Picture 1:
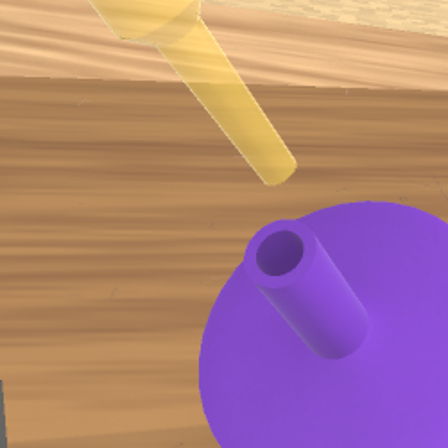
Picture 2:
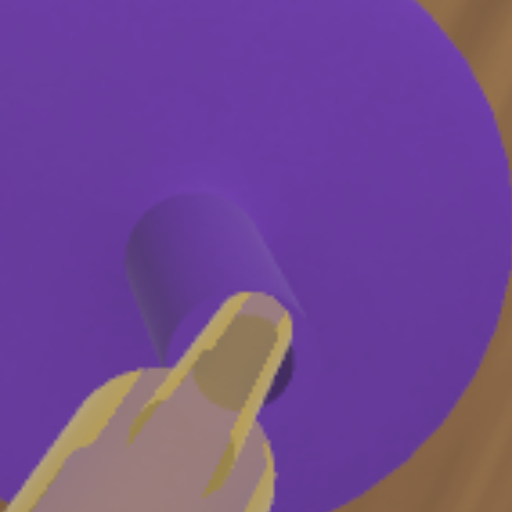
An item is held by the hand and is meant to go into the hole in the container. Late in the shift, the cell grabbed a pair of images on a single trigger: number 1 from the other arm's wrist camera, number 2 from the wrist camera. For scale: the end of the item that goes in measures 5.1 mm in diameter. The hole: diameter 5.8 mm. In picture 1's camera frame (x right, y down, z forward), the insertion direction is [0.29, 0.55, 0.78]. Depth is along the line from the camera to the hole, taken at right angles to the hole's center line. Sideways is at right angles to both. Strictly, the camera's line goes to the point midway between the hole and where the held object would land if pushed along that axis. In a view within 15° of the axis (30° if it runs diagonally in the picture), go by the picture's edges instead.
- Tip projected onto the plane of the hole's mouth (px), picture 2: (227, 274)
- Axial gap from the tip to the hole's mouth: 10.0 mm
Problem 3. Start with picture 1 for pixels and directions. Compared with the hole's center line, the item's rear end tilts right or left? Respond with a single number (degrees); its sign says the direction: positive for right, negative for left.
-1.3
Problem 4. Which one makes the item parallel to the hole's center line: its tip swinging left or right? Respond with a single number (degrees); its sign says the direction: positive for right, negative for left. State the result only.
-1.3
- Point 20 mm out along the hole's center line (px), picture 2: (302, 489)
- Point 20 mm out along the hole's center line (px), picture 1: (207, 158)
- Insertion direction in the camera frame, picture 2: [0.00, -0.23, 0.97]
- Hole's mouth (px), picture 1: (279, 253)
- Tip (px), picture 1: (279, 171)
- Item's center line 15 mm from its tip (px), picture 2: (200, 416)
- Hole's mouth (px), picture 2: (243, 363)
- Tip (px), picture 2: (253, 328)
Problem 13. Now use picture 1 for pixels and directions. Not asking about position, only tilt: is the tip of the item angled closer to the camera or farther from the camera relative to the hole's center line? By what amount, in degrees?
18.5° closer
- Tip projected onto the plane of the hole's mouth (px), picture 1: (310, 217)
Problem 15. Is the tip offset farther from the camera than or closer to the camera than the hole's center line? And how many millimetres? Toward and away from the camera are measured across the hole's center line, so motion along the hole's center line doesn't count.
1.5 mm farther
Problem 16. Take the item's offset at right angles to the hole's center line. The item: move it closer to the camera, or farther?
Closer
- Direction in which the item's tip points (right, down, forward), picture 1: [0.46, 0.70, 0.55]
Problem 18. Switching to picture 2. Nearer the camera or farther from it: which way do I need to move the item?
Farther from it.
